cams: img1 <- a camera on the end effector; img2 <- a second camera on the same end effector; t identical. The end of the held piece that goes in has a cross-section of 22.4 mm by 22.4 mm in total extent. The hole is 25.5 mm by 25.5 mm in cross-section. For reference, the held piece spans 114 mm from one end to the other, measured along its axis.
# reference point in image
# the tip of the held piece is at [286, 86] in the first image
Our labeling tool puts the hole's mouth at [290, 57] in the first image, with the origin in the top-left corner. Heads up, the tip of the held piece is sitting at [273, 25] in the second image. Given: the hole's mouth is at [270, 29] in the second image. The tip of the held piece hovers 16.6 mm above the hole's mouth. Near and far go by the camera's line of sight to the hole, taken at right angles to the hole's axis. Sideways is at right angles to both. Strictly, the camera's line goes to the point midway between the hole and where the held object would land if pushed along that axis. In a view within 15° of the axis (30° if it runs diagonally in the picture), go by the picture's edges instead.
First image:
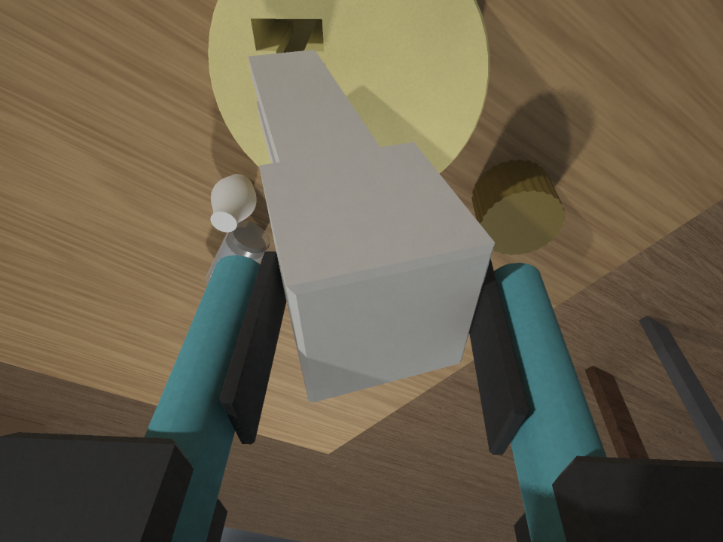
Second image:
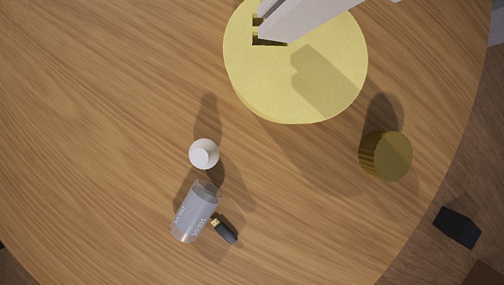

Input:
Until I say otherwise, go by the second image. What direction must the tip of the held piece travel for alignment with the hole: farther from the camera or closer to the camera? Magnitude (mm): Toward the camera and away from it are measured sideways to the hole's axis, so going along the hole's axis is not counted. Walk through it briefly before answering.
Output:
The second image: tip at [273, 25], hole at [270, 29]
The first image: tip at [286, 86], hole at [290, 57]
Let g be the gap along the axis, d the offset away from the second image's camera, and s the offset to the right in the second image
s ≈ 1.6 mm
In the second image it looks 3.0 mm out along the axis: 0.4 g + 0.92 d - 0.01 s = 3.0
In the first image it looks 9.1 mm out along the axis: 0.36 g - 0.89 d - 0.29 s = 9.1
Solving: g = 16.7 mm, d = -4.0 mm
Answer: 4.0 mm farther
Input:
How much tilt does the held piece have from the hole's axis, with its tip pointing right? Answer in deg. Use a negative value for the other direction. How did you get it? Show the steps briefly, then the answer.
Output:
Tip at [273, 25]
30 mm back along its center line: [297, 5]
If it were straight, that would be at [279, 3]
The difference has a component of 17.7 px right
At about 1.9 px/mm, that's 17.7 / 1.9 = 9.3 mm
Its back end leans asin(9.3 / 30) = 18° that way, so its tip points left
Answer: -18
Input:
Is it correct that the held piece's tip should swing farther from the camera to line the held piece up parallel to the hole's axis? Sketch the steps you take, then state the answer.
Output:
Tip at [273, 25]
30 mm back along its center line: [297, 5]
If it were straight, that would be at [279, 3]
The difference has a component of 4.2 px farther from the camera
At about 1.54 px/mm, that's 4.2 / 1.54 = 2.7 mm
Its back end leans asin(2.7 / 30) = 5° that way, so its tip points closer to the camera
Answer: yes
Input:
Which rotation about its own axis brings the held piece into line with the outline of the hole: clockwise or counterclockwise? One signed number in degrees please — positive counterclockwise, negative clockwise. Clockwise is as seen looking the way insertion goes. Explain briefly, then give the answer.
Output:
Across its tip, its midline runs from [258, 23] to [287, 28]
Matched to the hole, that would run from [258, 23] to [287, 28]
So it's rolled about 0°
Answer: 0
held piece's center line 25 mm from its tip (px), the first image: [298, 115]
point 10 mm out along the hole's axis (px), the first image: [286, 66]
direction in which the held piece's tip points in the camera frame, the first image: [-0.28, -0.67, 0.69]
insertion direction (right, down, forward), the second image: [-0.02, -0.08, 1.00]
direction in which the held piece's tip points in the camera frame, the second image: [-0.34, -0.06, 0.94]
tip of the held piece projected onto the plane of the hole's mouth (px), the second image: [271, 34]
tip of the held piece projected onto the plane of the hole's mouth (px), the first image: [293, 69]
